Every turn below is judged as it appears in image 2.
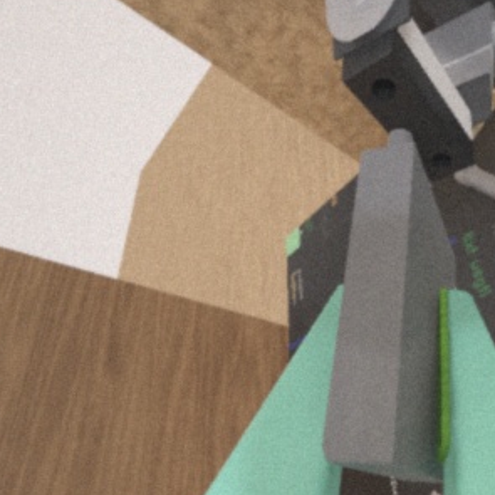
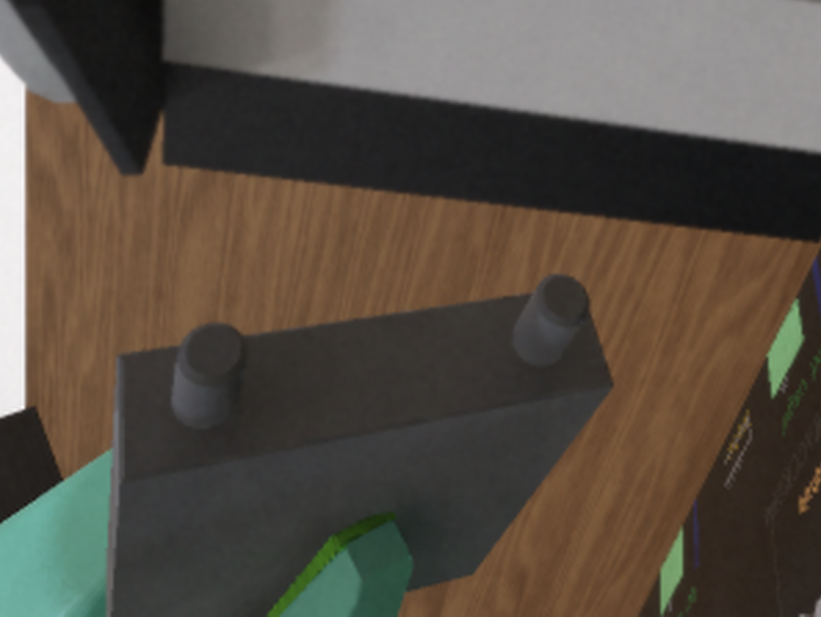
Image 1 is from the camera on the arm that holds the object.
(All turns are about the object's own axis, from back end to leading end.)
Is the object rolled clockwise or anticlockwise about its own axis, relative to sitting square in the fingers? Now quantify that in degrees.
18° clockwise
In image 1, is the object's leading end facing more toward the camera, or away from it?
away
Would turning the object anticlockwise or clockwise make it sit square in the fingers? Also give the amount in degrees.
18° anticlockwise
